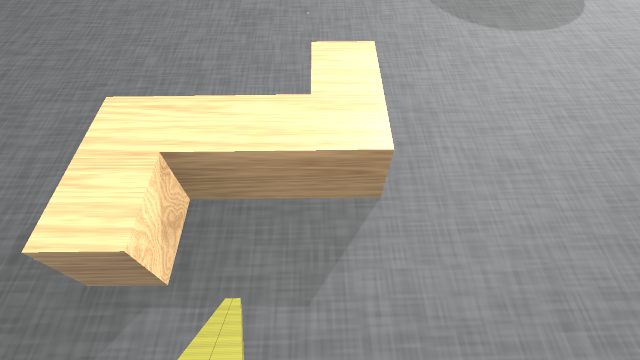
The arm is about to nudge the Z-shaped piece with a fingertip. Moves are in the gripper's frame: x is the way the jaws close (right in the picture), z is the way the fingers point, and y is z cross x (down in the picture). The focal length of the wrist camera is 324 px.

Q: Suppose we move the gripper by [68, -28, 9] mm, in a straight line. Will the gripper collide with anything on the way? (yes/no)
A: no
